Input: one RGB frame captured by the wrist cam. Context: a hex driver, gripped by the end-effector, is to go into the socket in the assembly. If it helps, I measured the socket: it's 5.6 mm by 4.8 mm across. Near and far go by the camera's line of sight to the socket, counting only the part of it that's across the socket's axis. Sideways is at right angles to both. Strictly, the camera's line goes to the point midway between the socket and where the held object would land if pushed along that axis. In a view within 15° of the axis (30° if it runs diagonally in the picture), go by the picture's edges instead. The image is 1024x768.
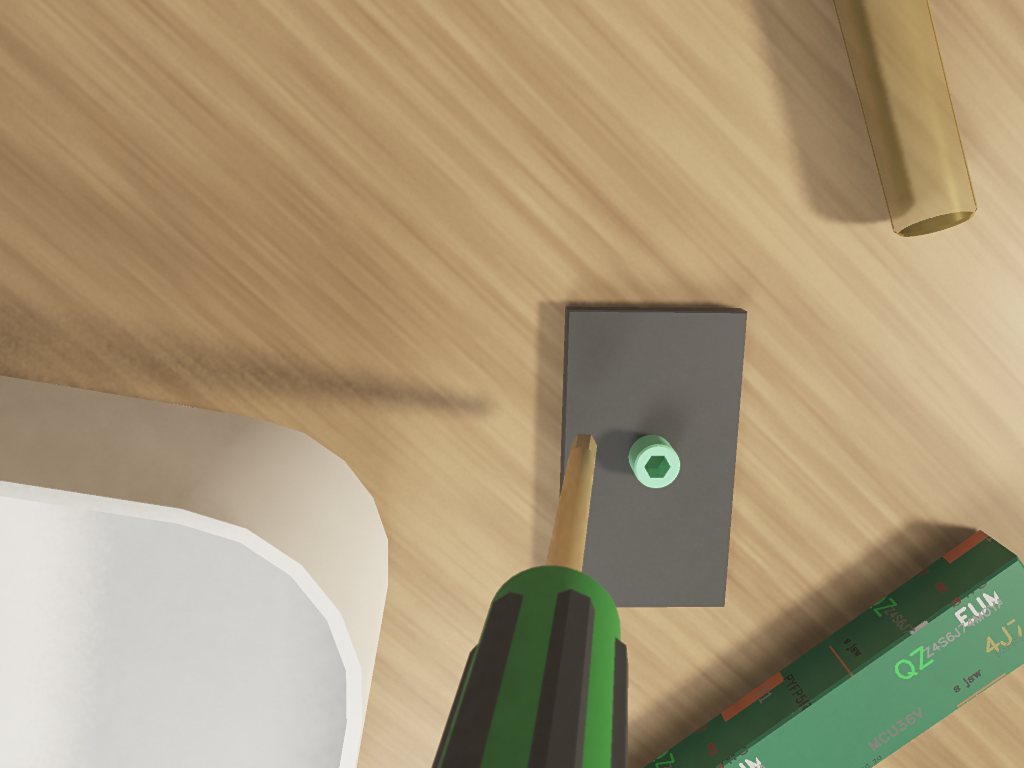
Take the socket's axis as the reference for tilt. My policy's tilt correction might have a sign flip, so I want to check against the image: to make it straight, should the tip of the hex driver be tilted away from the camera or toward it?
The tip should be tilted toward the camera.

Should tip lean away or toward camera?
toward

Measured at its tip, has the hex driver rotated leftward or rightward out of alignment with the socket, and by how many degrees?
Rightward, 9°

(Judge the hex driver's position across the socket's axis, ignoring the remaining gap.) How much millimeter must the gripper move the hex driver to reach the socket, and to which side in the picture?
10.8 mm to the right

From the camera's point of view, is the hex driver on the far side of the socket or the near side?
The near side

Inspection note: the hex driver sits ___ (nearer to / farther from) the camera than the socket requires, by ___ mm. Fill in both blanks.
Nearer to, 13.0 mm

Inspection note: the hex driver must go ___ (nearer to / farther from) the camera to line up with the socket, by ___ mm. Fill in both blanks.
Farther from, 13.0 mm
